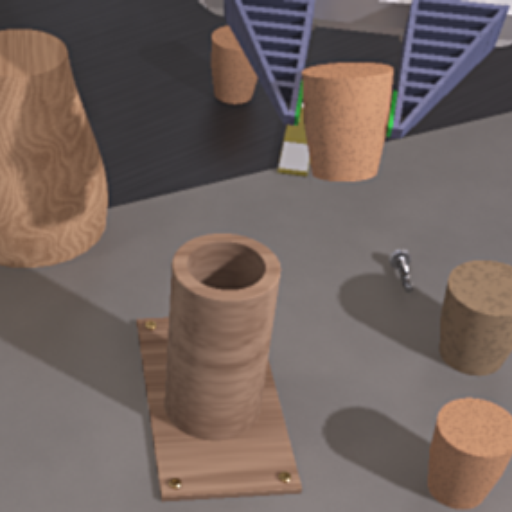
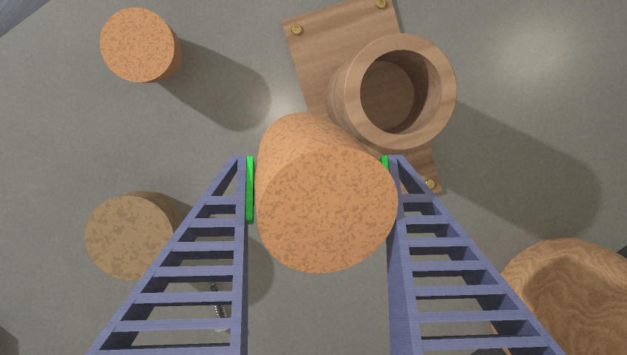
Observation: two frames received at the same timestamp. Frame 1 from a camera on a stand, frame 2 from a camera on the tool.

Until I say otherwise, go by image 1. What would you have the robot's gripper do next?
Tilt the grasped object's back end 8 degrees to the right and 18 degrees nearer to the camera, pivoting on its leading end. Shift the grasped object 35 mm to the left and 15 mm nearer to the camera. Then push it straight in.
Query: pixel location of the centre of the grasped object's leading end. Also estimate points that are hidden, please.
(344, 173)
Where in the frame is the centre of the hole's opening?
(226, 265)
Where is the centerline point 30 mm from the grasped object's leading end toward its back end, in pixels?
(347, 78)
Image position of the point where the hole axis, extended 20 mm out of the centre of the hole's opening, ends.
(231, 216)
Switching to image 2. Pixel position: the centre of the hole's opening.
(401, 92)
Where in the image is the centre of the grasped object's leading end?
(299, 151)
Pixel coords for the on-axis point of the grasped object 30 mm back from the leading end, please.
(326, 207)
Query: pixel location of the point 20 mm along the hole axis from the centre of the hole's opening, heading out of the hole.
(419, 89)
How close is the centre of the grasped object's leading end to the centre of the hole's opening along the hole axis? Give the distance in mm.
32 mm
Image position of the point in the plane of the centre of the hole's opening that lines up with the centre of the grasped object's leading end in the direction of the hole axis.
(295, 143)
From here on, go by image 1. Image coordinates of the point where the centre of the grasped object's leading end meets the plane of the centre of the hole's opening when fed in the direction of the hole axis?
(330, 251)
